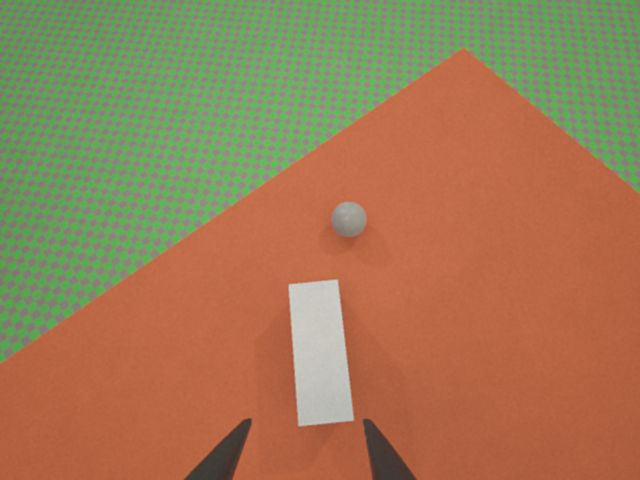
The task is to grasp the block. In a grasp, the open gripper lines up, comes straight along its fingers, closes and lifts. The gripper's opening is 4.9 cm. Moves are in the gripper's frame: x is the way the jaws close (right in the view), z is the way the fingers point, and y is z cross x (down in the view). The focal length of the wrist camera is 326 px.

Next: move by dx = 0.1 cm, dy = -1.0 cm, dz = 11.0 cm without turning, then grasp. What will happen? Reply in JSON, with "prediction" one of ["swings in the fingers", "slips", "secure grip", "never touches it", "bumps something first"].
{"prediction": "never touches it"}

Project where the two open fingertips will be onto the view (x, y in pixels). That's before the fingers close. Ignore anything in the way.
(285, 325) and (348, 324)

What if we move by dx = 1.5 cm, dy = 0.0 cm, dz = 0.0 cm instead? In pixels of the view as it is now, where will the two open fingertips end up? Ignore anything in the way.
(285, 421) and (396, 421)

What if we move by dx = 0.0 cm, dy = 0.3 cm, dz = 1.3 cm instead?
(258, 412) and (359, 412)

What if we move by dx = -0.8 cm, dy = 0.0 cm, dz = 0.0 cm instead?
(233, 422) and (344, 422)
